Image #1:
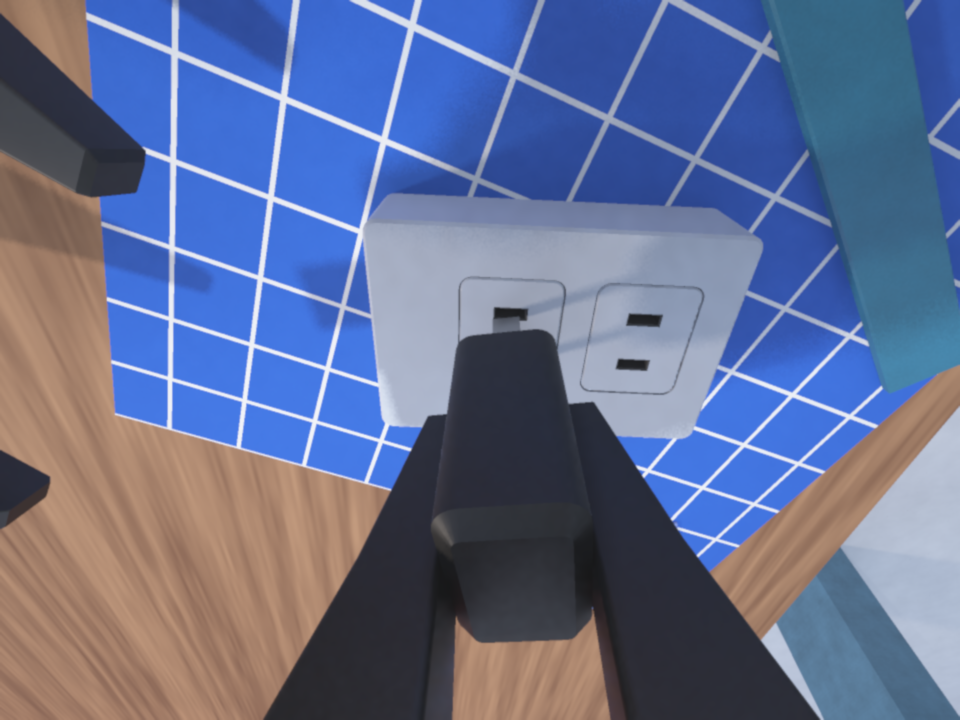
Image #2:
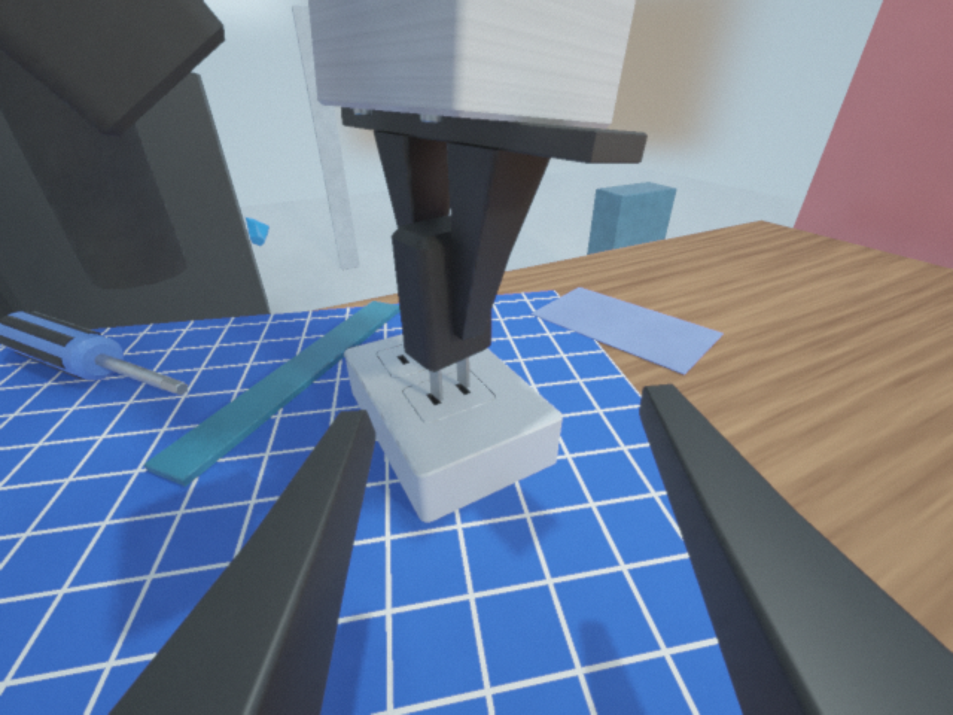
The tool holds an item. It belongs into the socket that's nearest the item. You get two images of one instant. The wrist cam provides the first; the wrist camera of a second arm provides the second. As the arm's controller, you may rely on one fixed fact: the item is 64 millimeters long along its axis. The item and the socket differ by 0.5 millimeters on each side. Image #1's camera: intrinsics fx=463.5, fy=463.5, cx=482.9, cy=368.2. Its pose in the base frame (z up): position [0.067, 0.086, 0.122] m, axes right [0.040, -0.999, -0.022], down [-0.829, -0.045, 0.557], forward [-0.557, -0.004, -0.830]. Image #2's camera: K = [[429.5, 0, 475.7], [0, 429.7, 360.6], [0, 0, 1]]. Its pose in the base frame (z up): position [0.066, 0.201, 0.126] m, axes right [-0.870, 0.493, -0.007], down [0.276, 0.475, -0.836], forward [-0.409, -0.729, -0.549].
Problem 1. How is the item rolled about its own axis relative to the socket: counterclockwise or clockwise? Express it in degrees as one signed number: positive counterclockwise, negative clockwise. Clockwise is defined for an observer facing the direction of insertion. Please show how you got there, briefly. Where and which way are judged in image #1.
Across its tip, its midline runs from (495, 344) to (521, 341)
Matched to the socket, that would run from (495, 342) to (521, 343)
So it's rolled about 9° counterclockwise
Answer: 9
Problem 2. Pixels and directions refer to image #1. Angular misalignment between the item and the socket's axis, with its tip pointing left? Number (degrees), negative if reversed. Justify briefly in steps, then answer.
Tip at (508, 342)
50 mm back along its center line: (515, 507)
If it were straight, that would be at (516, 507)
The difference has a component of 0.8 px left
At about 6.47 px/mm, that's 0.8 / 6.47 = 0.1 mm
Its rear end leans asin(0.1 / 50) = 0° that way
Answer: 0
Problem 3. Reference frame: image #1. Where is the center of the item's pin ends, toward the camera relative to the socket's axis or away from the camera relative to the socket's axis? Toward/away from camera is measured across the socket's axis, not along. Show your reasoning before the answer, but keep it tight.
Image #1: tip at (508, 342), socket at (508, 337)
Image #2: tip at (450, 390), socket at (448, 393)
Let g be the gap along the axis, d the offset away from image #1's camera, and s the offset to the right in image #1
s ≈ -0.1 mm
In image #1 it looks 1.4 mm out along the axis: 0.5 g + 0.87 d = 1.4
In image #2 it looks 1.1 mm out along the axis: 0.79 g + 0.31 d + 0.52 s = 1.1
Solving: g = 1.1 mm, d = 1.0 mm
Answer: away
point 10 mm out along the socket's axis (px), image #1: (509, 359)
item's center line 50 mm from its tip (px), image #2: (444, 268)
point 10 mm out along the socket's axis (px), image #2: (447, 372)
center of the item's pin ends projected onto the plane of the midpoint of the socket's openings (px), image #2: (450, 392)
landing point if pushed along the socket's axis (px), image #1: (508, 340)
